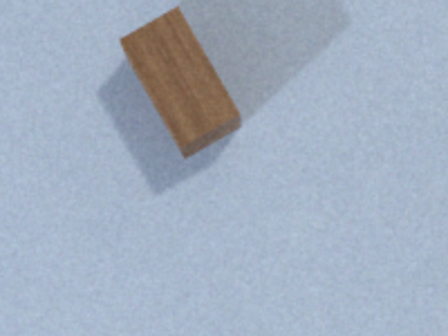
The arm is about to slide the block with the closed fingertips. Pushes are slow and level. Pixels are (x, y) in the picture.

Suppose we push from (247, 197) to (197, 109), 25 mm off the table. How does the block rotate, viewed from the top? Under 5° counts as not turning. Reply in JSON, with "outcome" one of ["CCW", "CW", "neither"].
{"outcome": "neither"}
